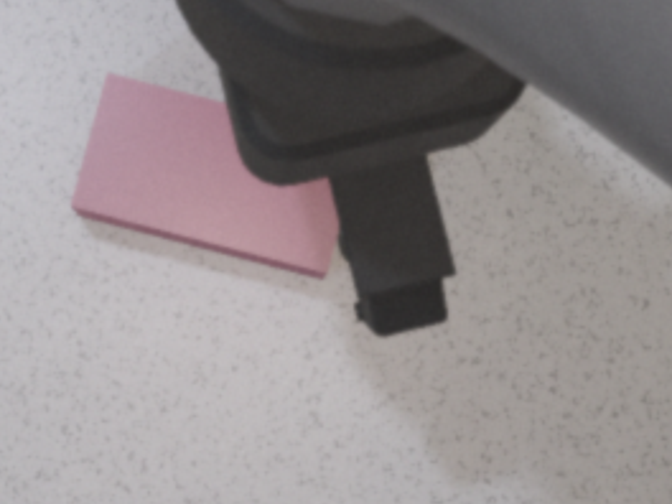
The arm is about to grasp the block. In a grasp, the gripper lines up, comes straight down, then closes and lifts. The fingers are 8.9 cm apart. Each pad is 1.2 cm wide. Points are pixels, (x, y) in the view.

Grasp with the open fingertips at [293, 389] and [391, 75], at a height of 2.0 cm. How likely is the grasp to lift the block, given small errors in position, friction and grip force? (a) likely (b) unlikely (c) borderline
a
